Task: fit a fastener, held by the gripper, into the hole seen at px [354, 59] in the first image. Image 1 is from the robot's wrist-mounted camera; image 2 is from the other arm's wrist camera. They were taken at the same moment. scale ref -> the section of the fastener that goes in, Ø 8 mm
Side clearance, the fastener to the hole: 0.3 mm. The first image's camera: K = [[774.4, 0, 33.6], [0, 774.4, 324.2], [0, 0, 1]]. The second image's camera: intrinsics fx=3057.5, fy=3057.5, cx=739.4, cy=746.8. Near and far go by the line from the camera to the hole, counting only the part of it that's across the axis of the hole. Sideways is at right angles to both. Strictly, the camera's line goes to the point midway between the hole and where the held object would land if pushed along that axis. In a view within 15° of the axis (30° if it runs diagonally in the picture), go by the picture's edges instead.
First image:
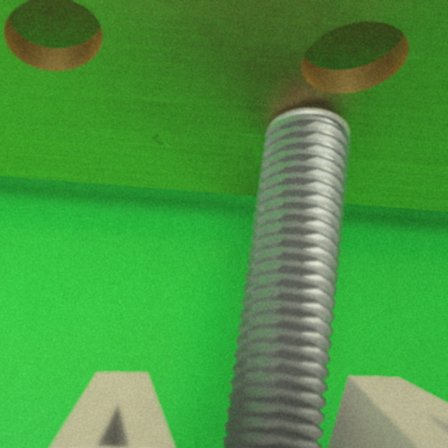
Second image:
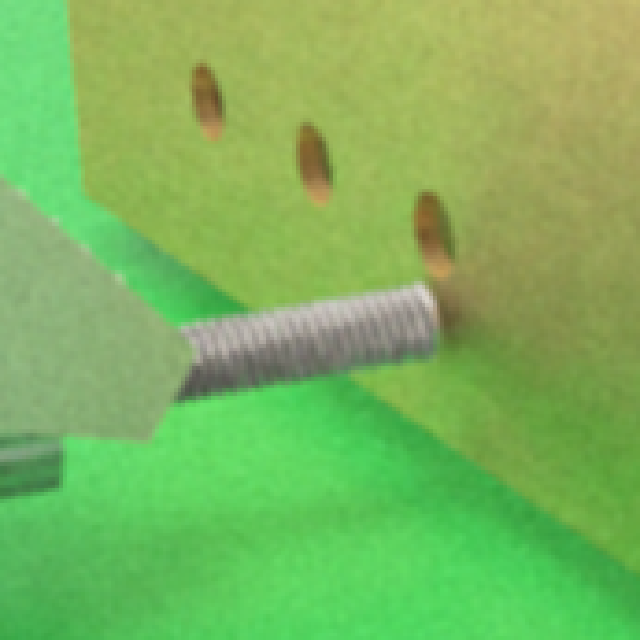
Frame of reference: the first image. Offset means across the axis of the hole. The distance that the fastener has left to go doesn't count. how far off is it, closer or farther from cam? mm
farther, 8.2 mm
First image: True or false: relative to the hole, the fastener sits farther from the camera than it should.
True
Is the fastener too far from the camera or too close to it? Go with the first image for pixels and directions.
Too far from the camera, by 8.2 mm.
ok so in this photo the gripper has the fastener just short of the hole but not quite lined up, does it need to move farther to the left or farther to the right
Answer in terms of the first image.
farther to the right
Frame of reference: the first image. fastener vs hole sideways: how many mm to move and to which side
4.5 mm, right
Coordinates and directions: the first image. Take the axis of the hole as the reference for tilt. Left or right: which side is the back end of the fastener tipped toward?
Left
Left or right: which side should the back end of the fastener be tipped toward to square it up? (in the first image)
Right
